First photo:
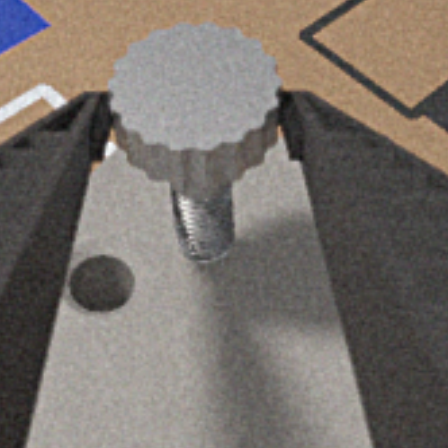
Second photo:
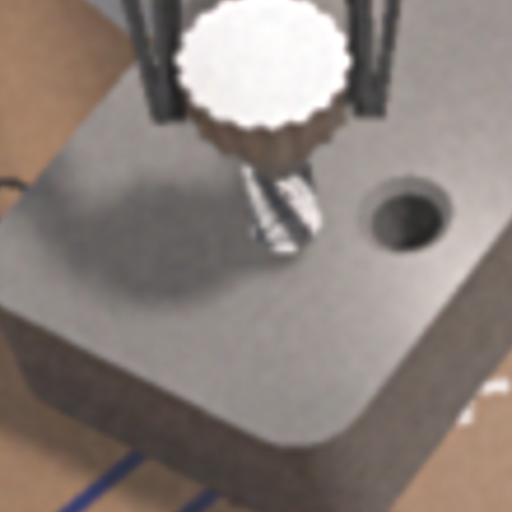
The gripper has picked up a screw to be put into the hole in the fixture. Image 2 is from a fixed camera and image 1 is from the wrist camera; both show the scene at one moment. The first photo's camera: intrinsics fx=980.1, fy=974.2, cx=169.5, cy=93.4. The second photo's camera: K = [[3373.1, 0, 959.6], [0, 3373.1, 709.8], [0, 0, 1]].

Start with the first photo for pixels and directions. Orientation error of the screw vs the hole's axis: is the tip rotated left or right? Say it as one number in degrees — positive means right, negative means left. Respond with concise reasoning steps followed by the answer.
Tip at (205, 239)
30 mm back along its center line: (197, 127)
If it were straight, that would be at (219, 127)
The difference has a component of 21.7 px left
At about 6.89 px/mm, that's 21.7 / 6.89 = 3.1 mm
Its rear end leans asin(3.1 / 30) = 6° that way, so its tip points right
Answer: 6

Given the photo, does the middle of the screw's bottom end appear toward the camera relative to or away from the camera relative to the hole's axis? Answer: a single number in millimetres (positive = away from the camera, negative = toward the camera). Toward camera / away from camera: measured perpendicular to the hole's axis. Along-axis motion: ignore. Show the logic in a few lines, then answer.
The first photo: tip at (205, 239), hole at (101, 277)
The second photo: tip at (286, 228), hole at (404, 215)
Let g be the gap along the axis, d the offset away from the first photo's camera, and s the offset to the right in the first photo
s ≈ 17.0 mm
In the first photo it looks 5.7 mm out along the axis: 0.51 g + 0.86 d - 0.09 s = 5.7
In the second photo it looks 2.3 mm out along the axis: 0.61 g - 0.77 d + 0.19 s = 2.3
Solving: g = 5.2 mm, d = 5.3 mm
Answer: 5.3

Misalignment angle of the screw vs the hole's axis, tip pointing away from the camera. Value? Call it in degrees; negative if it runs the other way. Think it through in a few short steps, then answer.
If it were straight, the screw would be seen about 33° from end-on
It's seen about 33° from end-on
Its rear end leans 33 - 33 = 0°
Answer: 0
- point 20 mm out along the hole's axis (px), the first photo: (100, 210)
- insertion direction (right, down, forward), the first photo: [-0.04, 0.66, 0.75]
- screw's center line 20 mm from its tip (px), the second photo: (275, 146)
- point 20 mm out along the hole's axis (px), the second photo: (383, 135)
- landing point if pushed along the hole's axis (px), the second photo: (293, 248)
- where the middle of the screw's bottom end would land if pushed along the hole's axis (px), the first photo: (203, 255)

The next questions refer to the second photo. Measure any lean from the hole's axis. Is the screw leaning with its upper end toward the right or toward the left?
Its upper end is leaning toward the right.

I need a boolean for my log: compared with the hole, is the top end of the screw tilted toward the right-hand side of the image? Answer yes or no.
yes
